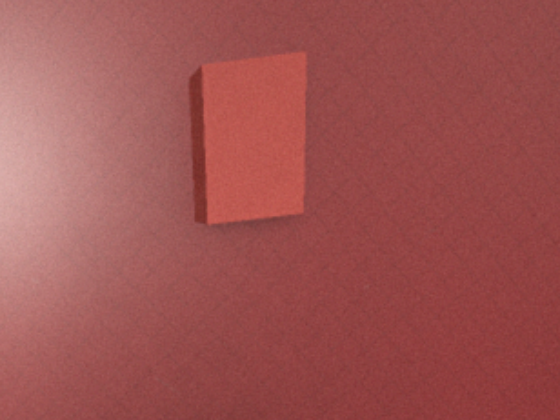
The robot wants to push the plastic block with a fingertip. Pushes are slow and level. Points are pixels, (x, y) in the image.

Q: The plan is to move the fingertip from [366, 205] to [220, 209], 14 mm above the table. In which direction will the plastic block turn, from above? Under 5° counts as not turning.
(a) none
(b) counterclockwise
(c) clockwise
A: c
